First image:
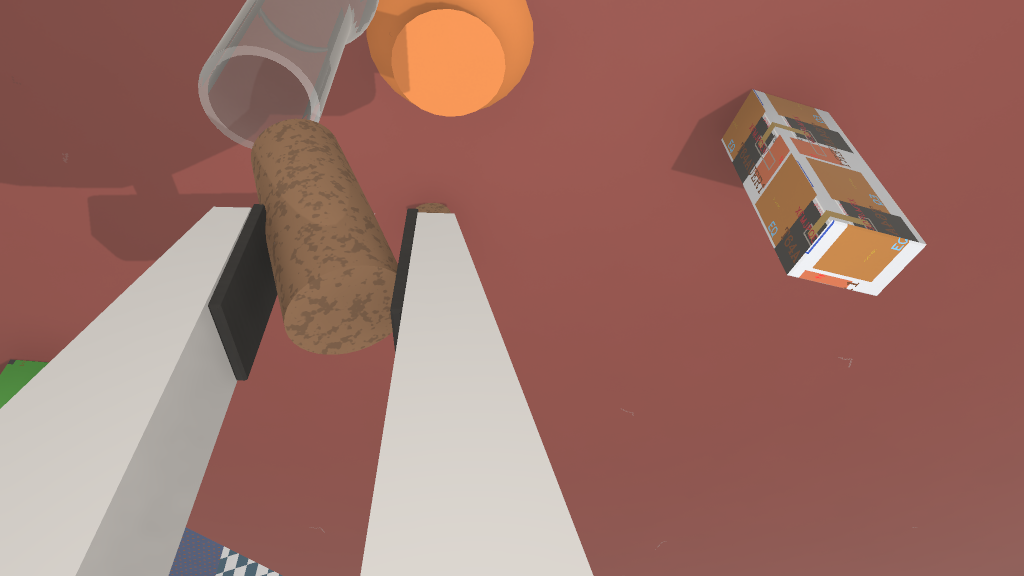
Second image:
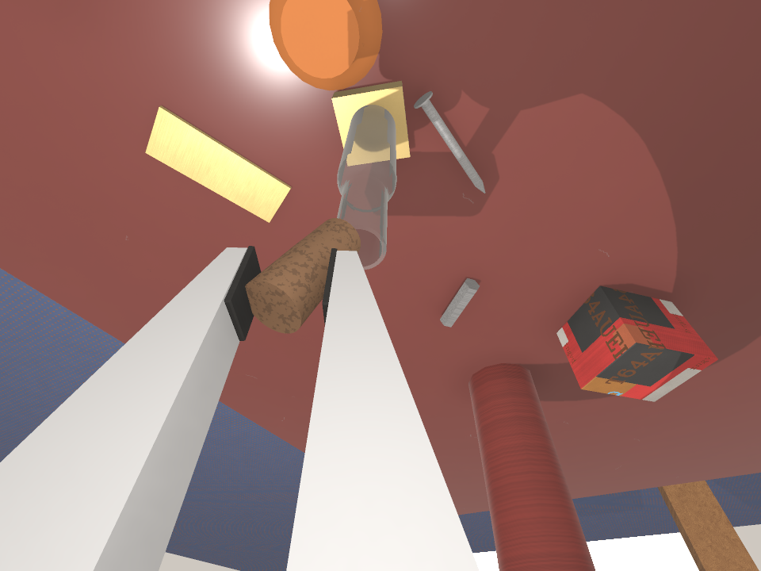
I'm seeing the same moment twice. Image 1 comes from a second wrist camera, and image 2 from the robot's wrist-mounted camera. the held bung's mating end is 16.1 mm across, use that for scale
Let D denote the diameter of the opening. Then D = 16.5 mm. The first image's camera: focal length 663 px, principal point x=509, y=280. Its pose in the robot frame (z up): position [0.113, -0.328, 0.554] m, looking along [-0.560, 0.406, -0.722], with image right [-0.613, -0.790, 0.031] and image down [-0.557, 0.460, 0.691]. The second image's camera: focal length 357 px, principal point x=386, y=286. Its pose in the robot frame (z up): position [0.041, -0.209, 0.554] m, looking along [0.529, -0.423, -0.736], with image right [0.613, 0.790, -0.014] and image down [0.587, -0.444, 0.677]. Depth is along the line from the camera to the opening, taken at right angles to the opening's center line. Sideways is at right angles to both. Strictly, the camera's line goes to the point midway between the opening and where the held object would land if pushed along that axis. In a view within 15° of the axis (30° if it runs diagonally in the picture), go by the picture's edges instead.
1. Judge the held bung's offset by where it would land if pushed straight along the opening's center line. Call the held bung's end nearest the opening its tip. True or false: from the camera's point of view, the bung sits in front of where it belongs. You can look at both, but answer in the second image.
True
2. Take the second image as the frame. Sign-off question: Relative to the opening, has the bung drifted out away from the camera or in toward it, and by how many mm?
In toward the camera, 6.5 mm
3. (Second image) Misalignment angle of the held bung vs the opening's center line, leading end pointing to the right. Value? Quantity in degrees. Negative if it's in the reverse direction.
+22
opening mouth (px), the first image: x=260, y=102
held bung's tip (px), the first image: x=296, y=156
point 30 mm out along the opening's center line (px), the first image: x=206, y=214
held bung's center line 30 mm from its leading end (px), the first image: x=337, y=277
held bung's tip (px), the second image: x=340, y=238
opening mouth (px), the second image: x=358, y=248
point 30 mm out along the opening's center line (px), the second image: x=351, y=310
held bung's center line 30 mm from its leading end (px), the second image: x=287, y=292
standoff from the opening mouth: 4.7 mm
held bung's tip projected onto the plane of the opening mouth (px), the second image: x=342, y=230
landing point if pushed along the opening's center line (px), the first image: x=301, y=141
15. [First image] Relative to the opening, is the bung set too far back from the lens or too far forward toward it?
Too far back from the lens, 3.8 mm.
